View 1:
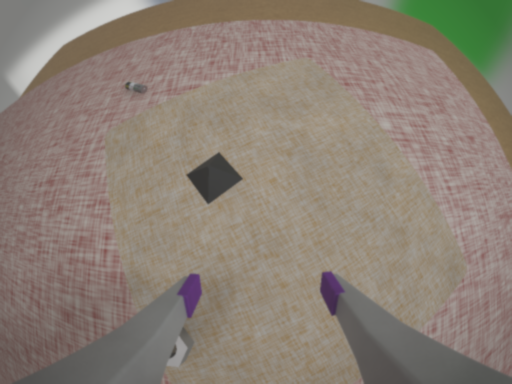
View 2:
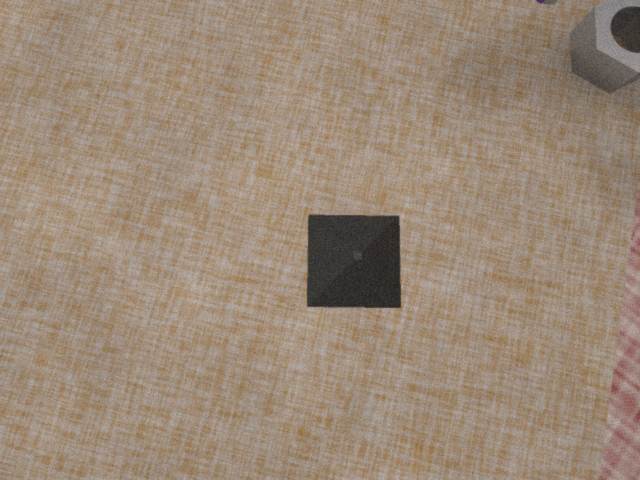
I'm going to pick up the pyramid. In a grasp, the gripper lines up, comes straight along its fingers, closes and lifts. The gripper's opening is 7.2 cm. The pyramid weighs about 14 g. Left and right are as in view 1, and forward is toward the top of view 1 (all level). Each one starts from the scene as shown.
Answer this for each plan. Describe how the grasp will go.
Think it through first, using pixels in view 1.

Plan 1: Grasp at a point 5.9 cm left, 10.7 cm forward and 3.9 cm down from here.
Open fingertips: (164, 165) and (235, 162)
Their height above the table: 2.8 cm
Way in: clear.
Between the pads: nothing. They close 0.5 cm short of it.
Answer: The fingers miss it, and close on air.

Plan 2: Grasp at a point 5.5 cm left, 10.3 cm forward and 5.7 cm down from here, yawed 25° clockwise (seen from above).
Open fingertips: (178, 164) and (237, 189)
Their height above the table: 1.0 cm
Way in: clear.
The fingers overlap it by 0.7 cm from their tips.
They meet a corner or a slope.
That's too steep for friction to hold.
Answer: It slips out of the fingers as they lift.
